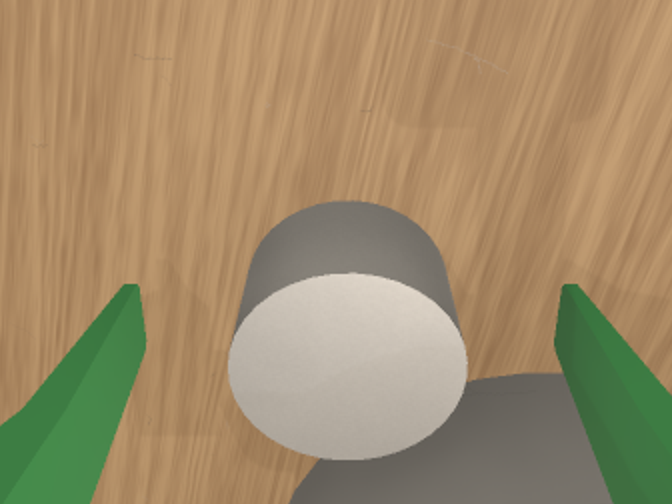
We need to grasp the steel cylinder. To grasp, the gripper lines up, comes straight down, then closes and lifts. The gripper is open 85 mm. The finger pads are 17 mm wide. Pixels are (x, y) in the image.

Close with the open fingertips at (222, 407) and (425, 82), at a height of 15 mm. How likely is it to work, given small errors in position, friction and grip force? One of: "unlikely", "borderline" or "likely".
borderline
